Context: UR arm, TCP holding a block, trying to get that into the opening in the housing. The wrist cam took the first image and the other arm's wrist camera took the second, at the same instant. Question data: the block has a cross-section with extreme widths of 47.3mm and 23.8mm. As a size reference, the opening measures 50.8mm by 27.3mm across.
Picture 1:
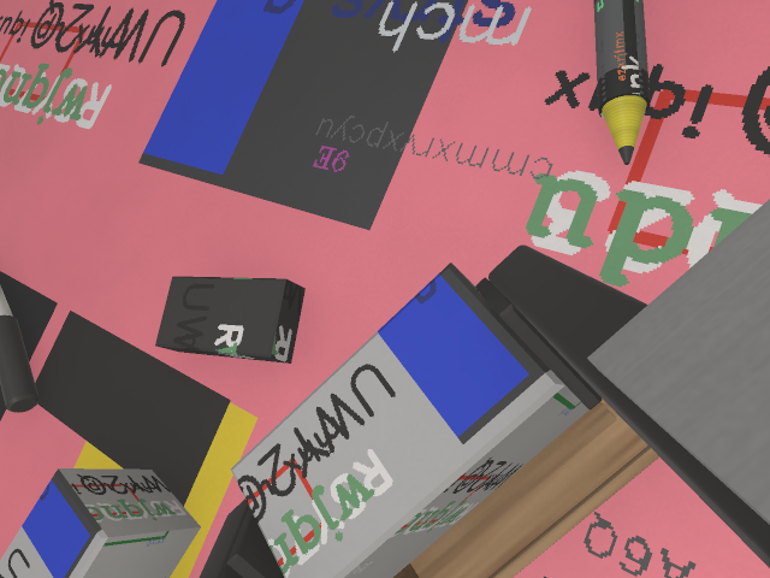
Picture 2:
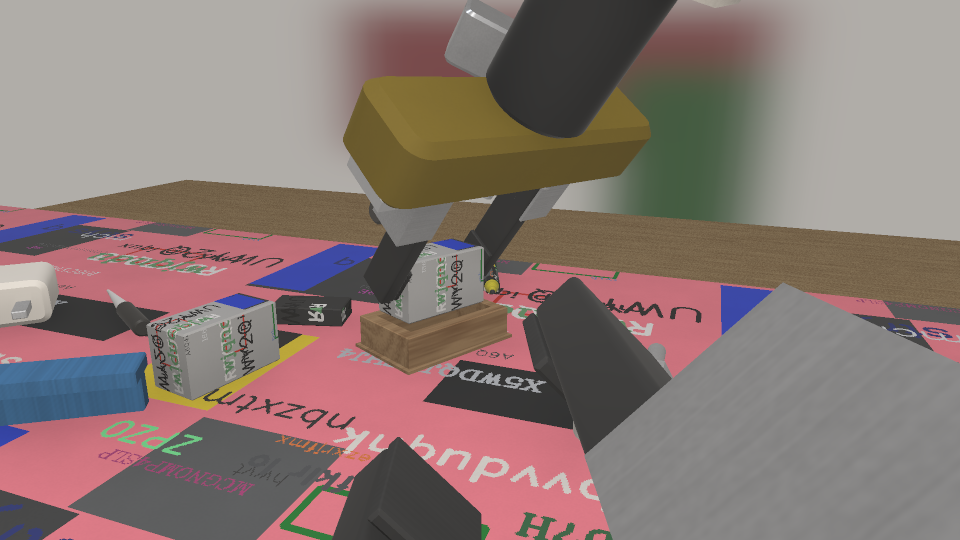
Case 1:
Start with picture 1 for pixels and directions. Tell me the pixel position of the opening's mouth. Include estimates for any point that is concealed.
(456, 450)
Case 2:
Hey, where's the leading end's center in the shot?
(446, 442)
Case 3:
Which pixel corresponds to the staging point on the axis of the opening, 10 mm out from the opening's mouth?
(437, 448)
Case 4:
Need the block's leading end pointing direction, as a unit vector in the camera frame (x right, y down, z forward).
[0.43, 0.28, 0.86]
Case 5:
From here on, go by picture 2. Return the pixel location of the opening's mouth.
(435, 311)
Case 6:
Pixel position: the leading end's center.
(432, 306)
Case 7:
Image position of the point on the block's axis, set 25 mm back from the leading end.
(432, 258)
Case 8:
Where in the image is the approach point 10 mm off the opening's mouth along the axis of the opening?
(435, 292)
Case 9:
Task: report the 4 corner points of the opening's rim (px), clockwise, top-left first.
(376, 315), (455, 293), (491, 306), (411, 331)
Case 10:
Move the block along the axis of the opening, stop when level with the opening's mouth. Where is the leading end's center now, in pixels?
(432, 310)
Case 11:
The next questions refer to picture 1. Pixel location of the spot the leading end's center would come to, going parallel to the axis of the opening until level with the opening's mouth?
(449, 442)
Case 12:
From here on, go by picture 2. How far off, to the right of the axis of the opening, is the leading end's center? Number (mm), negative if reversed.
-1.3
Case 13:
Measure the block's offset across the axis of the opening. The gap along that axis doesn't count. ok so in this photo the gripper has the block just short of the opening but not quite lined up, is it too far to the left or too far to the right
too far to the left
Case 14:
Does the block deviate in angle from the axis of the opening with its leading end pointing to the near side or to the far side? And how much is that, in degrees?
0°
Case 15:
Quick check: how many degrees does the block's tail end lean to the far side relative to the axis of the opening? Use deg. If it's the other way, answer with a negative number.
0
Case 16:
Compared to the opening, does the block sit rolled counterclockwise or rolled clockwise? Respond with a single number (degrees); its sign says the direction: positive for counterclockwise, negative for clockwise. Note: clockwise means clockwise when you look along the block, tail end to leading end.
0
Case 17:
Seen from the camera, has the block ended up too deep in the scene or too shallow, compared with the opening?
Too deep
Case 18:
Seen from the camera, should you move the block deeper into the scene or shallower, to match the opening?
Shallower
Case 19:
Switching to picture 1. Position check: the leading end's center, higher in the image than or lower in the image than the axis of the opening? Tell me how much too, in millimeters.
Higher, 1.2 mm
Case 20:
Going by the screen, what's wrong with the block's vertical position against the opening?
It's high
